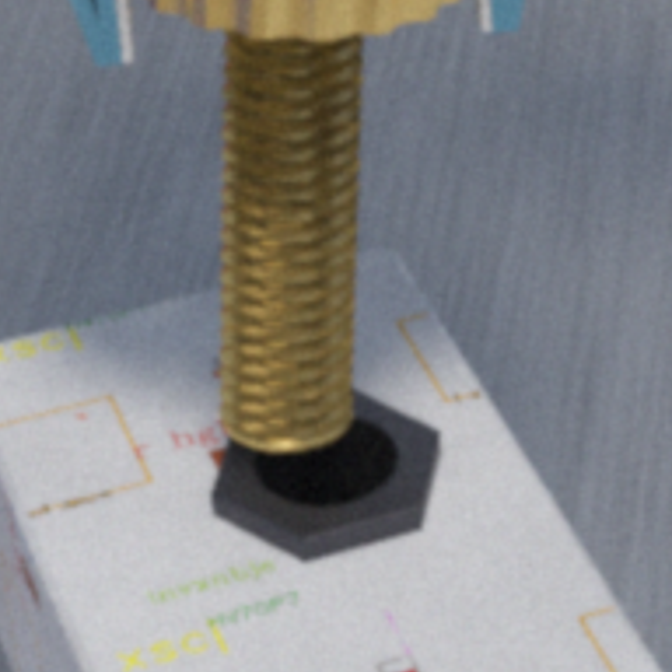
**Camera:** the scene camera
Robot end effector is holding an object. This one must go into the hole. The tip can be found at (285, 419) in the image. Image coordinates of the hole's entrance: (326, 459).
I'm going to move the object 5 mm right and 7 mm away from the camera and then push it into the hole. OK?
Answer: Not yet. That move goes the wrong way. Tilt the object's rear end 5° left and 8° towards the camera, pivoting on its tip. Move the object 5 mm right and 7 mm towards the camera. Then push it straight in.
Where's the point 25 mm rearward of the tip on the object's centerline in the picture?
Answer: (288, 268)
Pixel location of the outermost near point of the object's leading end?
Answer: (288, 451)
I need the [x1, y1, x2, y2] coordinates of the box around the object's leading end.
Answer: [223, 388, 347, 451]
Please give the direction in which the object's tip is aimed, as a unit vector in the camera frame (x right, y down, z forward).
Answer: [-0.06, 0.89, 0.46]
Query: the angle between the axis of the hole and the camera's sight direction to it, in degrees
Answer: 50
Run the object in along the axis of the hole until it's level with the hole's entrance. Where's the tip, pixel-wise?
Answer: (286, 432)
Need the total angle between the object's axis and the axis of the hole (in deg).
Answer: 10
